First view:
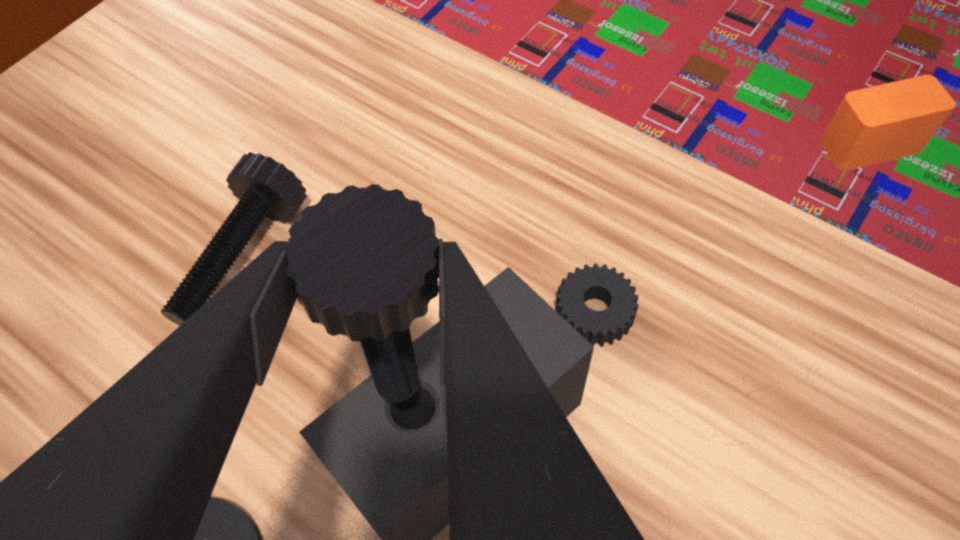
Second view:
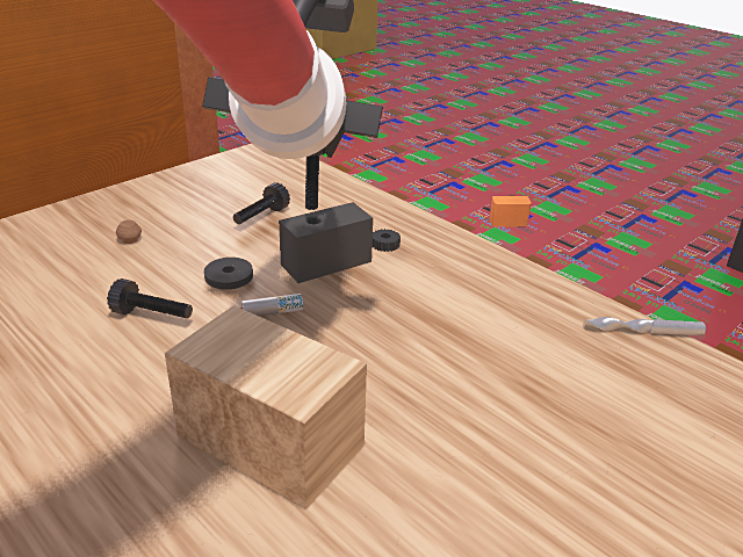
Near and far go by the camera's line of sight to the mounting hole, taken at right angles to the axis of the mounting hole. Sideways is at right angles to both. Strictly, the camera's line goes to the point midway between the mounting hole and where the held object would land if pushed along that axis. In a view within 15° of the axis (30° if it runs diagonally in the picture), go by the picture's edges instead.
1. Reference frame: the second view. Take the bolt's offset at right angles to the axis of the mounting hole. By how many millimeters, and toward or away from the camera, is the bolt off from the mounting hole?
3.2 mm away from the camera.

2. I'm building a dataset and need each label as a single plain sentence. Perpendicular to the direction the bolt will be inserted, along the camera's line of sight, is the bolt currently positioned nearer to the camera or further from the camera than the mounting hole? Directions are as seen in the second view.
It is positioned further from the camera.

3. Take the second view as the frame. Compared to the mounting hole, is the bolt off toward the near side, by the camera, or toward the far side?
Toward the far side, 3.2 mm.

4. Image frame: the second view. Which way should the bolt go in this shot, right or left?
It should go right.

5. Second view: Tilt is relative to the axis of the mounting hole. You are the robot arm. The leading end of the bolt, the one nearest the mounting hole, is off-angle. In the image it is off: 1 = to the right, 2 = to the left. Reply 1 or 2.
2

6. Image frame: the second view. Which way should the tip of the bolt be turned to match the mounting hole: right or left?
Right

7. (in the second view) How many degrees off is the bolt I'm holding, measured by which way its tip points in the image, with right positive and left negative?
-2°
